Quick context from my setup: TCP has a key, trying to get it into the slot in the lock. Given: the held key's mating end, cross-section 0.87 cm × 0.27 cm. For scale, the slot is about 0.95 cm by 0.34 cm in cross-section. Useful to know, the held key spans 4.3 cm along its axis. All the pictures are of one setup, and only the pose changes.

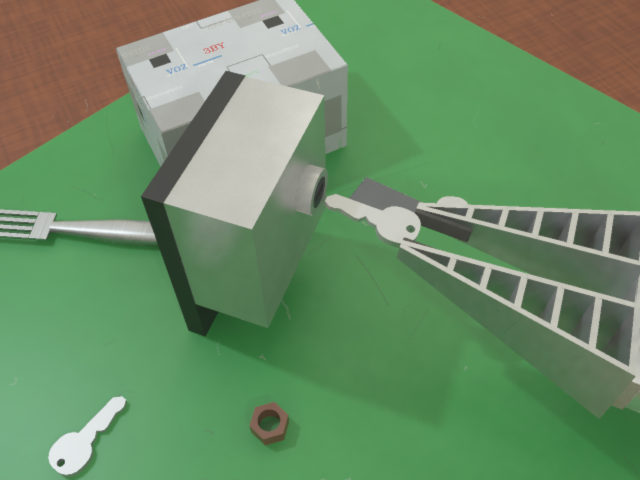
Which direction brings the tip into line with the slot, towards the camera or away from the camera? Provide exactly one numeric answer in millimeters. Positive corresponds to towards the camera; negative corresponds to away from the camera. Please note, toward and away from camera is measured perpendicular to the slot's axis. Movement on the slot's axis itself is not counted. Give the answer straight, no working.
0.0

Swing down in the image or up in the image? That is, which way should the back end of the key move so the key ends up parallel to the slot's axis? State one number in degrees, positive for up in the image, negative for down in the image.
4

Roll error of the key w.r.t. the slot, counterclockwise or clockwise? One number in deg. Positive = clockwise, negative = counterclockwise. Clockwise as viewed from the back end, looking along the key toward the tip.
-1

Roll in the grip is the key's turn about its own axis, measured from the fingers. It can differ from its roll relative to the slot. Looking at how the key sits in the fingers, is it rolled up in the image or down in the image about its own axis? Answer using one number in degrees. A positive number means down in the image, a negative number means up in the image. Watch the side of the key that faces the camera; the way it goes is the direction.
11
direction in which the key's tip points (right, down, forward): [-0.92, -0.35, 0.19]
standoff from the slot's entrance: 3.9 mm

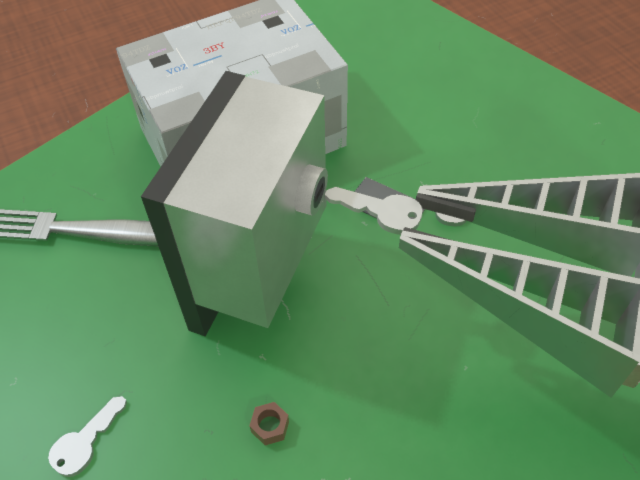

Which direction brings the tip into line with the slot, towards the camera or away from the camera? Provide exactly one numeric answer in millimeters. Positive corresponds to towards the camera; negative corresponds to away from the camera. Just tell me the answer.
0.0

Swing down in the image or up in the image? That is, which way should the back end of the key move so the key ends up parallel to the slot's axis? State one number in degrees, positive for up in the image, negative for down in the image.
0

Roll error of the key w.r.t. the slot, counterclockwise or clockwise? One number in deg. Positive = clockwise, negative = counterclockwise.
0

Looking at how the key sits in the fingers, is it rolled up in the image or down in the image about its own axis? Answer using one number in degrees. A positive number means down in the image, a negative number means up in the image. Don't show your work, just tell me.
0
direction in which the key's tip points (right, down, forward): [-0.93, -0.28, 0.25]
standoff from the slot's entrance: 3.1 mm

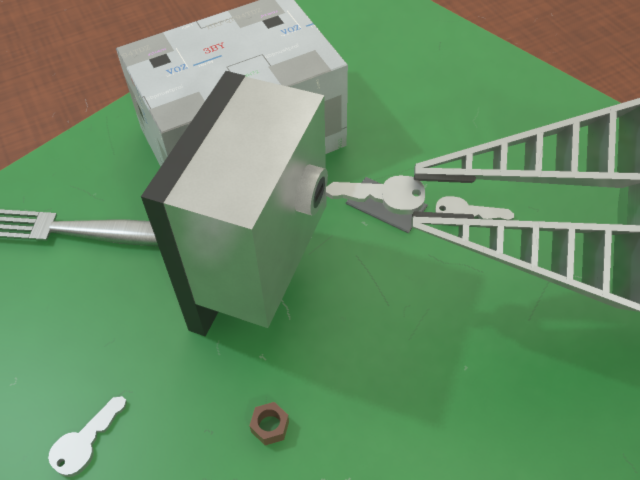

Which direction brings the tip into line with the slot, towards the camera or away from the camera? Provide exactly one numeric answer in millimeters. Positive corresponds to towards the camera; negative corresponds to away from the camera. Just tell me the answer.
-1.6

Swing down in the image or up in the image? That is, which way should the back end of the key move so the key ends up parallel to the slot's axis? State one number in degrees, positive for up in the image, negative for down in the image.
-13

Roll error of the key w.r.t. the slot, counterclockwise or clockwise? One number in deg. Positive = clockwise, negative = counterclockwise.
-2

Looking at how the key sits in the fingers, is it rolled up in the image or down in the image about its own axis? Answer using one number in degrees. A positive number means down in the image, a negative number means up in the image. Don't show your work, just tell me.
-32
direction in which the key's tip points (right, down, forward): [-1.00, -0.05, 0.07]
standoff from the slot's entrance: 3.2 mm

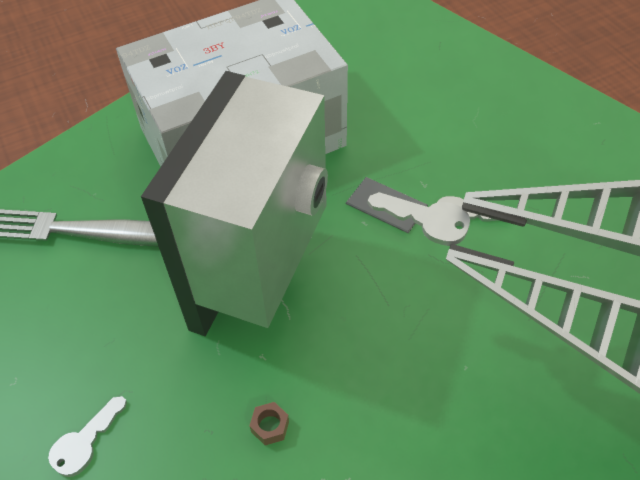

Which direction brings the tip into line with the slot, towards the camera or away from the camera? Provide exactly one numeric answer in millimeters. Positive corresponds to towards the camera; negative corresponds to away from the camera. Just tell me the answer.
-7.0

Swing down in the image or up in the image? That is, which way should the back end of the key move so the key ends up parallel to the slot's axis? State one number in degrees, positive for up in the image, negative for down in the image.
2

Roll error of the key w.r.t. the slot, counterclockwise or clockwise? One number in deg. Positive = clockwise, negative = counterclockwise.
-5

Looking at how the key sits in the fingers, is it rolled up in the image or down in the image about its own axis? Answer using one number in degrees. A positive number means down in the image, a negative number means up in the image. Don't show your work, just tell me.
-25
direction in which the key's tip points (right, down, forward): [-0.91, -0.30, 0.28]
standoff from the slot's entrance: 23.7 mm

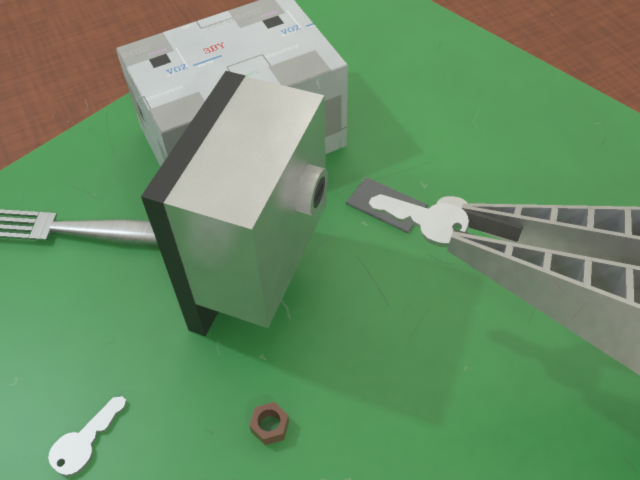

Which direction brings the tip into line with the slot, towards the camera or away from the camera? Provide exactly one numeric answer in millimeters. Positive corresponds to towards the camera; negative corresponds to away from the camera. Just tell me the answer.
-2.9

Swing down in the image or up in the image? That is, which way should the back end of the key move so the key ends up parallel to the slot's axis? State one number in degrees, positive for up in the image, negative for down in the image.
2

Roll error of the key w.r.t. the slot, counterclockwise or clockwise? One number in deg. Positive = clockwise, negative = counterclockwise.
-9

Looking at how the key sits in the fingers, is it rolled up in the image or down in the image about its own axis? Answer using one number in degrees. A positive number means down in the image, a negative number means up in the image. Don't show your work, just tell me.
29
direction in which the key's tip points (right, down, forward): [-0.86, -0.31, 0.41]
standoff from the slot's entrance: 23.9 mm

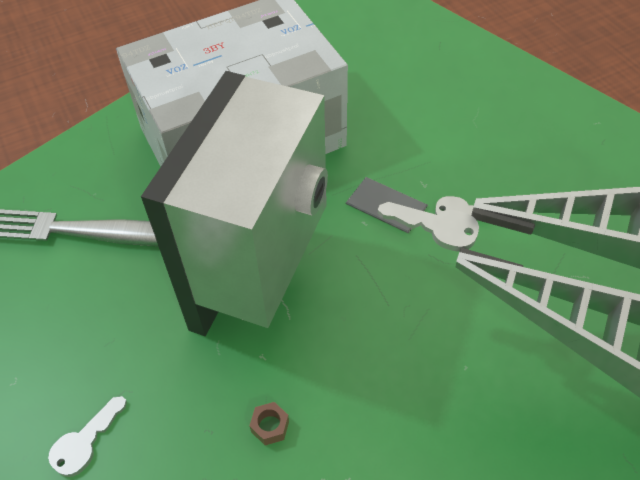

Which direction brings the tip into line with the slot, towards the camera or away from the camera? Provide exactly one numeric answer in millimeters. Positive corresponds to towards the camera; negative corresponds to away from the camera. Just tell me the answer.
-0.1

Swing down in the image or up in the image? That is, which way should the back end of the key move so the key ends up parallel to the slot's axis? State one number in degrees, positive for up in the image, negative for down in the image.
0

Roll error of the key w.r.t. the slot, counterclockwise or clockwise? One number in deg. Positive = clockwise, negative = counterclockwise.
0

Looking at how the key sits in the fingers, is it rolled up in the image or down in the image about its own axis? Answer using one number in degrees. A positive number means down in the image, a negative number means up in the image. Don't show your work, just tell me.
-14
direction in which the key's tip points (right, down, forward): [-0.93, -0.28, 0.25]
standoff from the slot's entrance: 27.7 mm

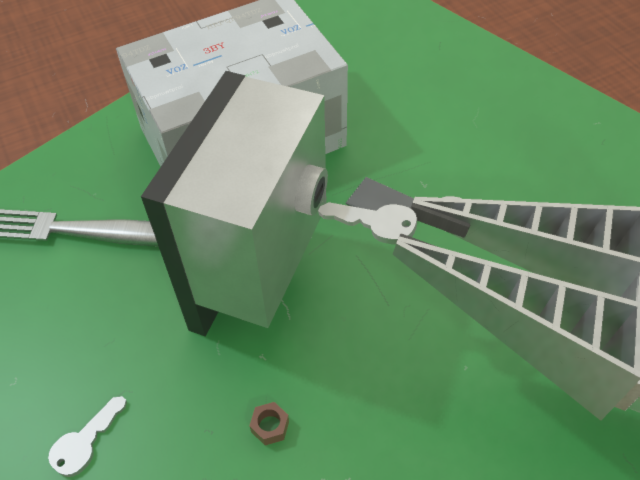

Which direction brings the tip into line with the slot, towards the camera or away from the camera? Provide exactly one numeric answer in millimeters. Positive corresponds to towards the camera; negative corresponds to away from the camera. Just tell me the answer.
-3.7

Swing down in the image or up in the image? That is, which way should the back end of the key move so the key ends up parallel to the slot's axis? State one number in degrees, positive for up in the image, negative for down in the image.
-5

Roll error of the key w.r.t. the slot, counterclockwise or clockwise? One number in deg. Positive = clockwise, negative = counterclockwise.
0

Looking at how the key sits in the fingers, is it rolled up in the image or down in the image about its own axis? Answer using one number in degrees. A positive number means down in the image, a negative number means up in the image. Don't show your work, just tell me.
9
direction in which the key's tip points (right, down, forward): [-0.91, -0.19, 0.36]
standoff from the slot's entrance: 3.3 mm
